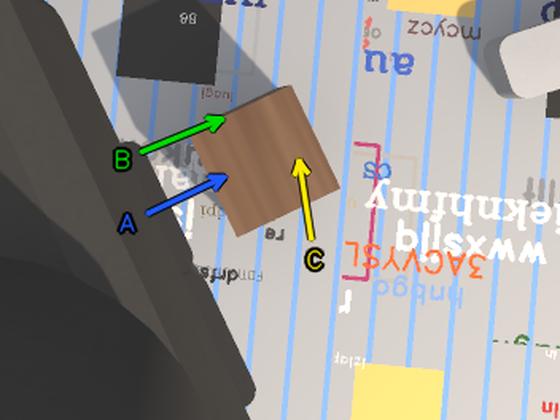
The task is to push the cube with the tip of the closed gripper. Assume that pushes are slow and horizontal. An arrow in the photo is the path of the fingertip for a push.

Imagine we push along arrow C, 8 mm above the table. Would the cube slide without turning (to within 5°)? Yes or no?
No
